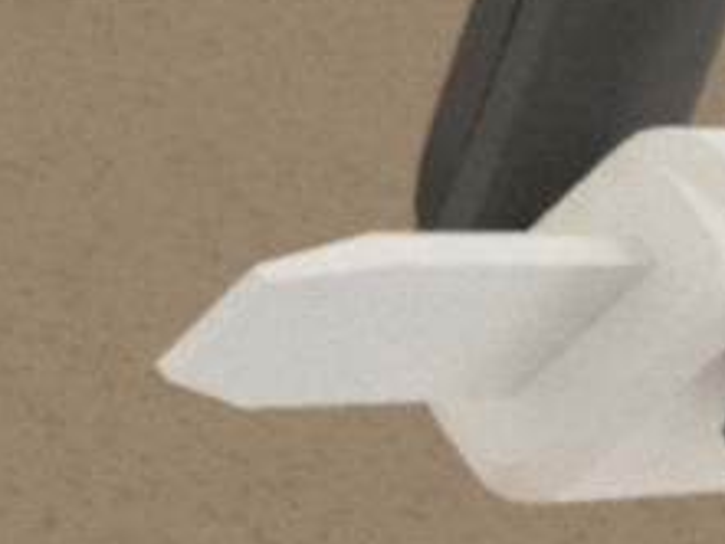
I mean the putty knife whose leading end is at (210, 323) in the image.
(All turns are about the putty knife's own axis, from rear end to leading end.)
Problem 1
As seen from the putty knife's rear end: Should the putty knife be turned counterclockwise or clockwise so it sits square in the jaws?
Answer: Clockwise
